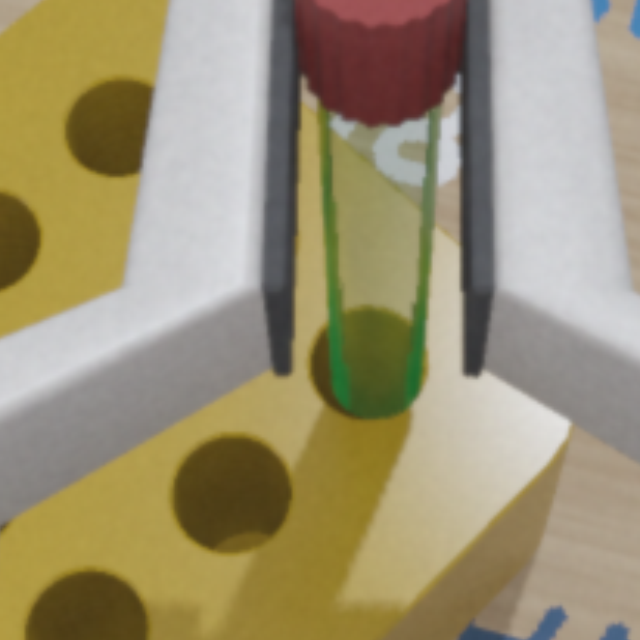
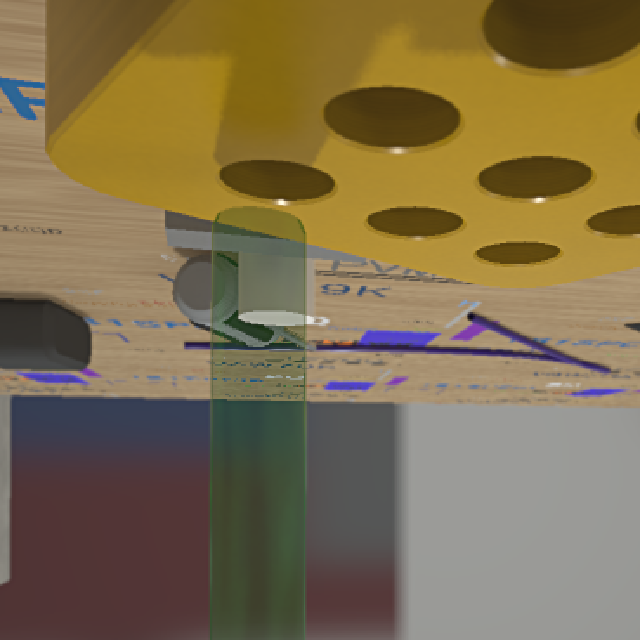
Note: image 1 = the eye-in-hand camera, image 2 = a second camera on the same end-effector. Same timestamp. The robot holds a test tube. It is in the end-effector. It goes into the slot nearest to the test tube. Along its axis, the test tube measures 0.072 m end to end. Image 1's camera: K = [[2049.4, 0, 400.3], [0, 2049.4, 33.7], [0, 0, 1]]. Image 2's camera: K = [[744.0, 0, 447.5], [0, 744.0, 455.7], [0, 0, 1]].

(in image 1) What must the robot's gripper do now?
Move the test tube 1 mm left and 3 mm to the far side. Then guide it straight in.
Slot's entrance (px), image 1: (368, 362)
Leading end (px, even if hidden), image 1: (377, 378)
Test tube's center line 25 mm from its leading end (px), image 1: (378, 269)
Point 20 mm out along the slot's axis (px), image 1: (367, 278)
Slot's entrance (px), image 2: (277, 184)
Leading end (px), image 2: (259, 221)
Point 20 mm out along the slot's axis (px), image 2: (277, 400)
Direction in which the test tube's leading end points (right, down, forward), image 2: [0.00, -1.00, 0.01]
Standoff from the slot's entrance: 4 mm
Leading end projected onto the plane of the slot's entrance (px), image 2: (259, 171)
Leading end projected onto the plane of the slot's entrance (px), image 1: (377, 395)

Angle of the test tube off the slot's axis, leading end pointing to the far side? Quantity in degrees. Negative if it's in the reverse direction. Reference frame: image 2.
0.0
